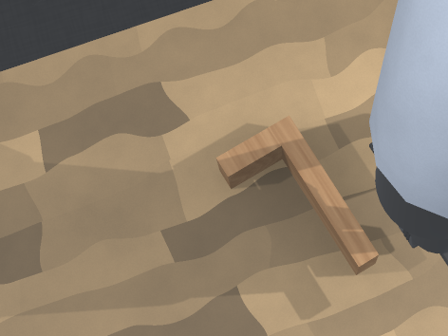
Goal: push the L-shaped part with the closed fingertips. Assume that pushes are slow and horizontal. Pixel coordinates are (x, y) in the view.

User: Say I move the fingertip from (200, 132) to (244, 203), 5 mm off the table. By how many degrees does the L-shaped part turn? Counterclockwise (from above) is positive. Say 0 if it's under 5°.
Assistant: 26
